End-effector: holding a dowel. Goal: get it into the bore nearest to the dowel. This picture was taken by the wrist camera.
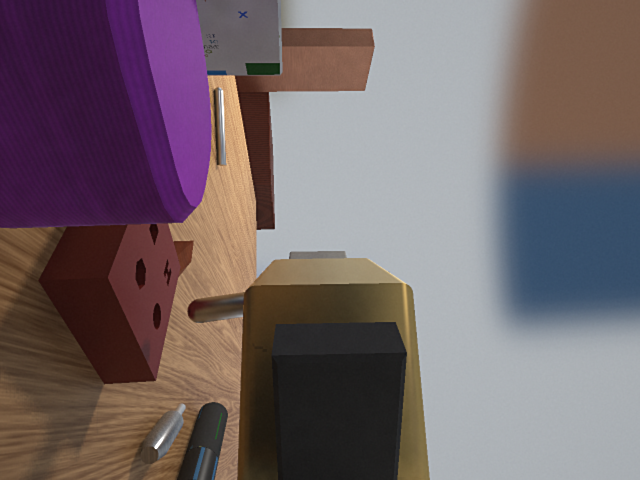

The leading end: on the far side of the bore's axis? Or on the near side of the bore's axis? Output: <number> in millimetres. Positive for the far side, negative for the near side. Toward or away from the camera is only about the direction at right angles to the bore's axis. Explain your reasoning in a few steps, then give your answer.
Leading end at x=188, y=312, bore at x=157, y=316
Gap along the axis ≈ 9.6 mm
Pushed straight in, it lands at x=158, y=313
Its miss has a component of 0.9 px to the far side
Scale that way ≈ 0.93 px/mm
Offset = 0.9 / 0.93 = 1.0 mm
Final answer: 1.0
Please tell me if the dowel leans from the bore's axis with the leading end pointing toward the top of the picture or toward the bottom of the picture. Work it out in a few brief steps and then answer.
Leading end at x=188, y=312
10 mm back along its center line: x=218, y=308
If it were straight, that would be at x=218, y=310
The difference has a component of 2.9 px toward the top of the picture
At about 3.04 px/mm, that's 2.9 / 3.04 = 1.0 mm
Its back end leans asin(1.0 / 10) = 6° that way, so its leading end points toward the bottom of the picture
Final answer: Down
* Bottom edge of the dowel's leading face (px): x=188, y=318
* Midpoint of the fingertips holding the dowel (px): x=317, y=288
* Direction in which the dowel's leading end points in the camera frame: [-0.99, 0.14, -0.03]
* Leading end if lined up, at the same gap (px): x=187, y=314
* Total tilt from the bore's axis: 7°
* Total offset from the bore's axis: 1.3 mm
